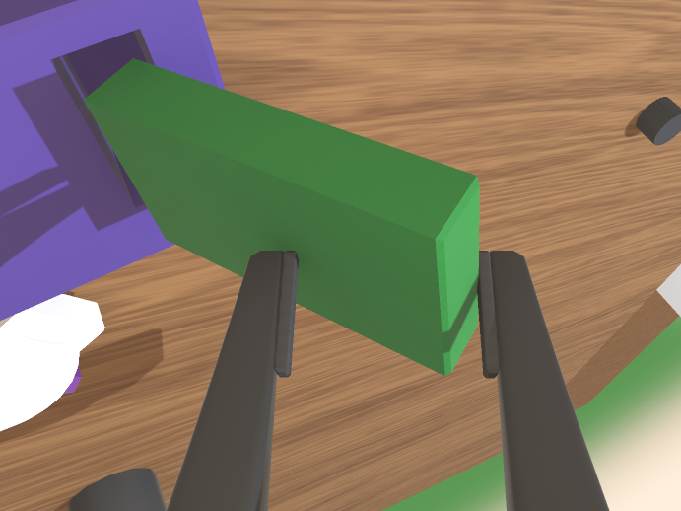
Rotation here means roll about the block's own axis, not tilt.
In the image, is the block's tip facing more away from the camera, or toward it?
Away
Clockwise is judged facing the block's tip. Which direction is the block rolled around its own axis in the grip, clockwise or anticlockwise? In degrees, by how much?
Clockwise, 11°
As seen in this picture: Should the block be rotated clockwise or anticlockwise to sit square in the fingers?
Clockwise
